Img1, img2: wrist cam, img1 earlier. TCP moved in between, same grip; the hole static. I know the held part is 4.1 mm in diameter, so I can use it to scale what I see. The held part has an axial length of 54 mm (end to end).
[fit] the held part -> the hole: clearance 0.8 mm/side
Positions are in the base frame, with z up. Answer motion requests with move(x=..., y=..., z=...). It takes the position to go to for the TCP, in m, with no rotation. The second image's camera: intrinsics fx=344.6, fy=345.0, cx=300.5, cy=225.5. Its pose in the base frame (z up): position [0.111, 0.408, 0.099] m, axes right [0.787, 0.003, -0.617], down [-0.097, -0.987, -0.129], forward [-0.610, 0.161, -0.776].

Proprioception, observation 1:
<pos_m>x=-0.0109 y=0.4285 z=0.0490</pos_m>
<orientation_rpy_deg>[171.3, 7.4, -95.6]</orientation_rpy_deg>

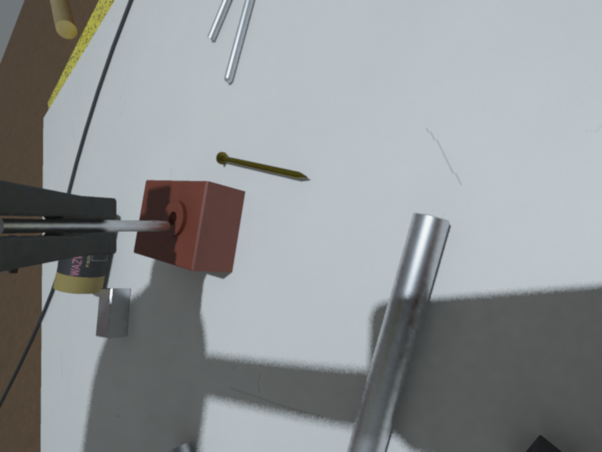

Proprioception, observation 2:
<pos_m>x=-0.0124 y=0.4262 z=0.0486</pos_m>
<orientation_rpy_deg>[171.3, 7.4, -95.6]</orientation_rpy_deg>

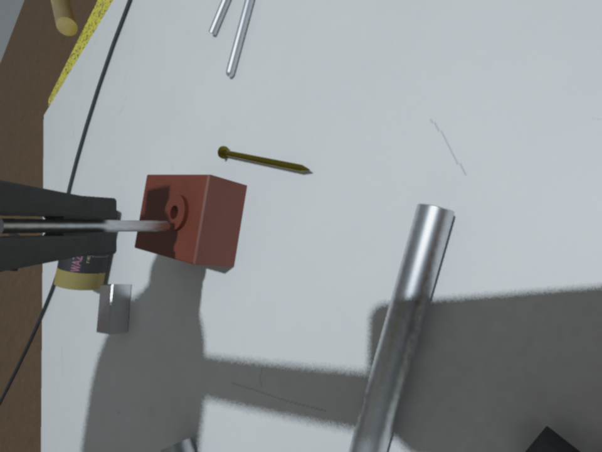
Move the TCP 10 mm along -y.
move(x=-0.0124, y=0.4162, z=0.0486)
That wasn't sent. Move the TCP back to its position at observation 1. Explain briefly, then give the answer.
Now at x=-0.0124 y=0.4262 z=0.0486
Move by x=0.0015 y=0.0023 z=0.0004
x: -0.0124 + 0.0015 = -0.0109
y: 0.4262 + 0.0023 = 0.4285
z: 0.0486 + 0.0004 = 0.0490
So: move(x=-0.0109, y=0.4285, z=0.0490)
